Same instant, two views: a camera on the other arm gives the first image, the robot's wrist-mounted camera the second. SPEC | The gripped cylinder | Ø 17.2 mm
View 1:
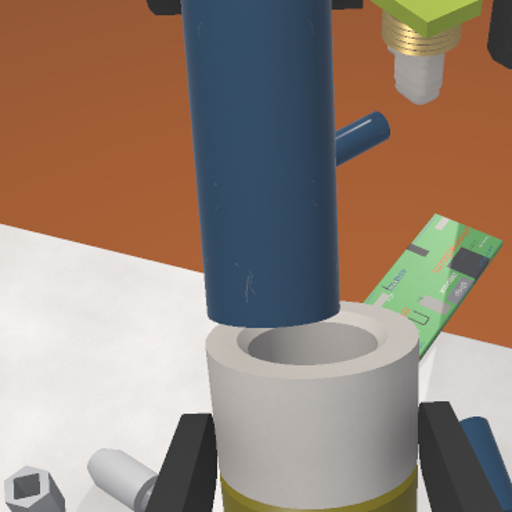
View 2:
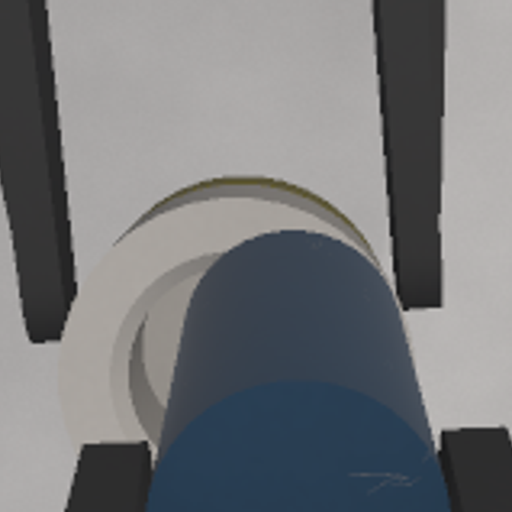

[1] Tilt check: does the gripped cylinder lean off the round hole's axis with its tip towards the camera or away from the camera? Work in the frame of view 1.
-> towards
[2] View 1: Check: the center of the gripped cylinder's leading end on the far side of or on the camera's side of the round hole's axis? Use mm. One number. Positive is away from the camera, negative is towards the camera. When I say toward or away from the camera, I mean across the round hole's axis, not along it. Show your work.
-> Tip at (274, 310), round hole at (312, 335)
Gap along the axis ≈ 5.0 mm
Pushed straight in, it lands at (276, 346)
Its miss has a component of 9.3 px towards the camera
Scale that way ≈ 2.73 px/mm
Offset = 9.3 / 2.73 = 3.4 mm
Answer: -3.4
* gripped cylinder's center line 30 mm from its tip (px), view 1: (260, 62)
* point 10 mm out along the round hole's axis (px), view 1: (308, 264)
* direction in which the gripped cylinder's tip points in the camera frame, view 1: [0.03, 0.94, 0.34]
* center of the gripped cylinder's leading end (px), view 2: (292, 339)
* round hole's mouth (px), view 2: (237, 378)
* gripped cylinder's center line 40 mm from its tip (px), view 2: (297, 503)
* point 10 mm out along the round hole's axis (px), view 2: (234, 399)
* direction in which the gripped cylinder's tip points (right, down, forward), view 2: [-0.01, -0.28, 0.96]
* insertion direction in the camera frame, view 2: [-0.01, -0.18, 0.98]
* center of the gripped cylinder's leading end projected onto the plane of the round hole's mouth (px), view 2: (292, 330)
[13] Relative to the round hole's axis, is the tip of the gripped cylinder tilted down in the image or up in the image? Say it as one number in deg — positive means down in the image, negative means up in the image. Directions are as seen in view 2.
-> -6
